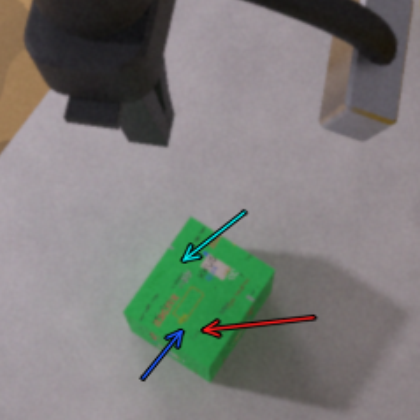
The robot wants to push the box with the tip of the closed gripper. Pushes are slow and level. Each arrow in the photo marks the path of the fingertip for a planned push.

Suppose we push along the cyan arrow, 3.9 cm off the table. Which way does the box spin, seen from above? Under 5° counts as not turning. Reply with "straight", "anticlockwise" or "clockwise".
anticlockwise
